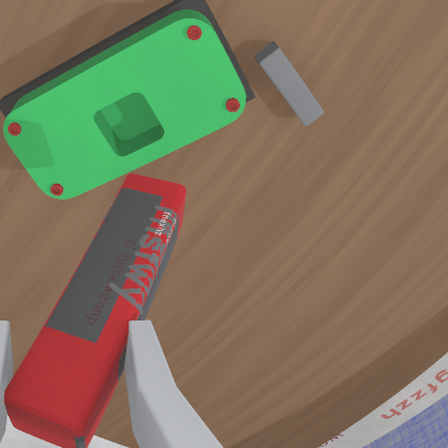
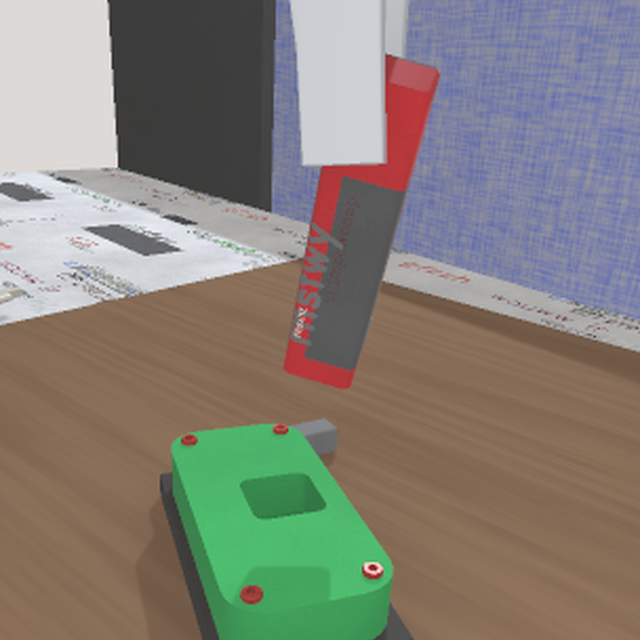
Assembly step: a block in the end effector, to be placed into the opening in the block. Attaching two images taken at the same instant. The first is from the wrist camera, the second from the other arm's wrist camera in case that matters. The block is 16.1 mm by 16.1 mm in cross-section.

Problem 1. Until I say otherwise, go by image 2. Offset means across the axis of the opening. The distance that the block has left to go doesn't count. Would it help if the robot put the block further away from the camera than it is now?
No
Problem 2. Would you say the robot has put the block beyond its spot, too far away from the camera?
Yes
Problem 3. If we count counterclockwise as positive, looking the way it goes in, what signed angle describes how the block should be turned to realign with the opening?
32°
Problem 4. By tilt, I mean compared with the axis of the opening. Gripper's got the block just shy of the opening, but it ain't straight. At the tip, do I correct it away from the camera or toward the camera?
Toward
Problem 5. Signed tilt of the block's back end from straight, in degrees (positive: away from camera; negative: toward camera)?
-17°
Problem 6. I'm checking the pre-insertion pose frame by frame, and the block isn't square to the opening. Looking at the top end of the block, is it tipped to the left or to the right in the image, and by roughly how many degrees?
To the right, about 7°
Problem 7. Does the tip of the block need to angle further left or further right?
Further right
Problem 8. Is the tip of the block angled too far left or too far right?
Too far left
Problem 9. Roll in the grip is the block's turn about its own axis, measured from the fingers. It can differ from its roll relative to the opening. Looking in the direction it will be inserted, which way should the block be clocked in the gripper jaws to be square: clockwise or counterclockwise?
Clockwise
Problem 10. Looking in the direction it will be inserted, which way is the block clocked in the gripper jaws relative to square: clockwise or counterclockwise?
Counterclockwise
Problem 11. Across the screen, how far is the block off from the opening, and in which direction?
8.1 mm to the right
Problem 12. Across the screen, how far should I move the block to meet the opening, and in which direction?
8.1 mm to the left
